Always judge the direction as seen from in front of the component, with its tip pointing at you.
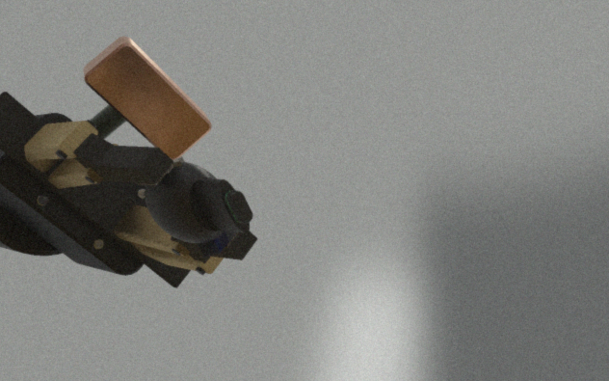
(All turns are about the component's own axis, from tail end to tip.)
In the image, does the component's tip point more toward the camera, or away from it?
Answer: toward

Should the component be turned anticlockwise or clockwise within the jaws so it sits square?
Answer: anticlockwise
